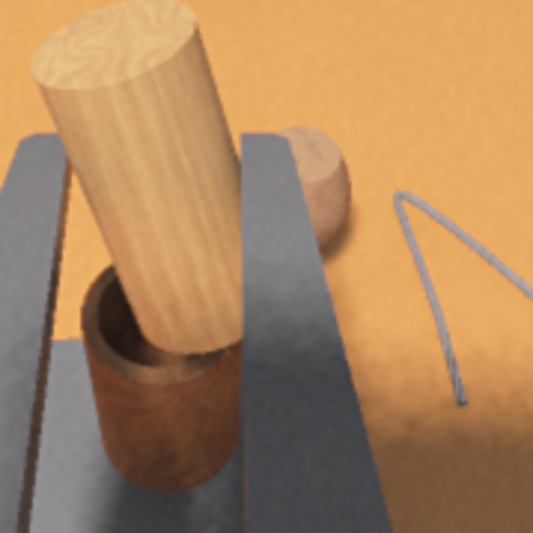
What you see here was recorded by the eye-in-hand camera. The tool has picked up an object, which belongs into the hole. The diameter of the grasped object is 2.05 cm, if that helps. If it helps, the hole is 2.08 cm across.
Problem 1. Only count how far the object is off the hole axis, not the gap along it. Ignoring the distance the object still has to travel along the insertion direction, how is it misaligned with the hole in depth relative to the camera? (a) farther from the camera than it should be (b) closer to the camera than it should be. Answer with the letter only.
b
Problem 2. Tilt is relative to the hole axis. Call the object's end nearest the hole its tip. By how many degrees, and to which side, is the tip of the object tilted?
14° to the right
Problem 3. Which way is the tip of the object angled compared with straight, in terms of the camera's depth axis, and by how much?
Toward the camera, 14°
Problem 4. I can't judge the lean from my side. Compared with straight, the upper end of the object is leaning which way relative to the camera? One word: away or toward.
away
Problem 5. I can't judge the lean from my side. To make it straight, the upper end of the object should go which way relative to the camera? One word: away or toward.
toward
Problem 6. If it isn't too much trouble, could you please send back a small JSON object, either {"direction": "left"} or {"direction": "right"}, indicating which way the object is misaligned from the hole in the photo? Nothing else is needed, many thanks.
{"direction": "right"}
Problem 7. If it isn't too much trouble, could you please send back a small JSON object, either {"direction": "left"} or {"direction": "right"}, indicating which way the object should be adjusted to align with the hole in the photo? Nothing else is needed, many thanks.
{"direction": "left"}
